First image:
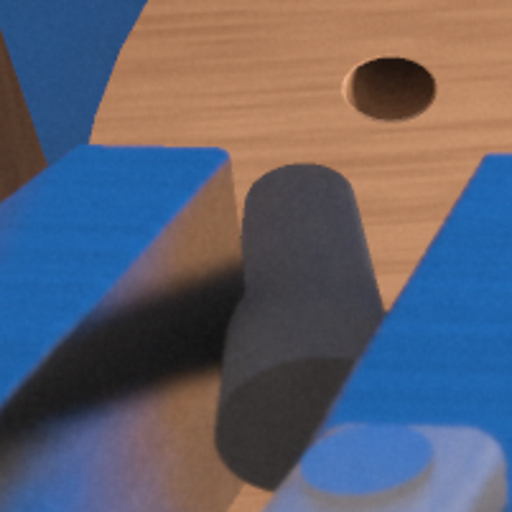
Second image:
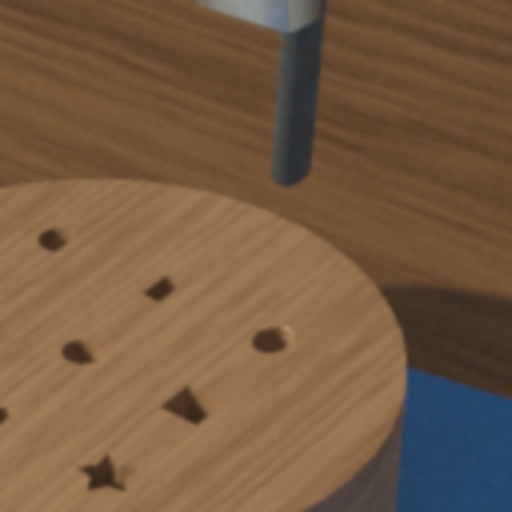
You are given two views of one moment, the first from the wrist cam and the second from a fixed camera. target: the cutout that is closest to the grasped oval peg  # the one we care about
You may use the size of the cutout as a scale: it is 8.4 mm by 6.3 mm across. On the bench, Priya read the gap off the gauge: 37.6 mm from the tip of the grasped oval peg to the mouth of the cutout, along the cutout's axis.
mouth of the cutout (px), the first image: (389, 89)
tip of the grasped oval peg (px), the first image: (300, 202)
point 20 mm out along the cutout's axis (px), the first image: (348, 153)
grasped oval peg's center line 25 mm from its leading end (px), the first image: (303, 254)
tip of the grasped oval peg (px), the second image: (291, 170)
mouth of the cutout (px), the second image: (272, 339)
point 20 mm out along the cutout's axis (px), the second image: (278, 249)
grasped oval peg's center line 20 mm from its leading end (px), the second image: (297, 95)
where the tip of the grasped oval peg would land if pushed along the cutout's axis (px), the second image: (280, 342)
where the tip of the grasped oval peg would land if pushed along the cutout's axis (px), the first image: (386, 72)
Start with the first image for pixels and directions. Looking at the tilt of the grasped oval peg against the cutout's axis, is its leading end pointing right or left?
left
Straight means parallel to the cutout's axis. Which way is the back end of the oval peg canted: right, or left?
It's canted right.
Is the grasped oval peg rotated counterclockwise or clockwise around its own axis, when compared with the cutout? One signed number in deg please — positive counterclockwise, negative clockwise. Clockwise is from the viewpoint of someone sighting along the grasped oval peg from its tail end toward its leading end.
-2
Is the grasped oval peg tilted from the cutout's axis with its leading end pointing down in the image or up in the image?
down
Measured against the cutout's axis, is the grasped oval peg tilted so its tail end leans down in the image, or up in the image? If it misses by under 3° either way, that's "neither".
up
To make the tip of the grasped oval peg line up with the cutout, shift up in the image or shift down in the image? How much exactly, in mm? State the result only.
2 mm down
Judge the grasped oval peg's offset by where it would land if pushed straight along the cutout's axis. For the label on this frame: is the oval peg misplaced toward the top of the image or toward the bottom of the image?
Top
